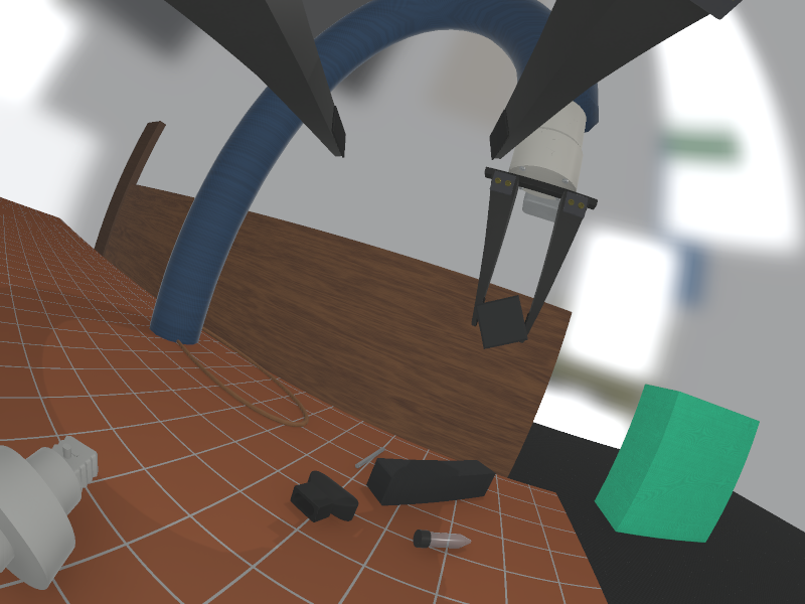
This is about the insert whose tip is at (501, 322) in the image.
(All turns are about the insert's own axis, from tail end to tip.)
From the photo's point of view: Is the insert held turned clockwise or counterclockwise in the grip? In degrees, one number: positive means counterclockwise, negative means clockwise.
31.2
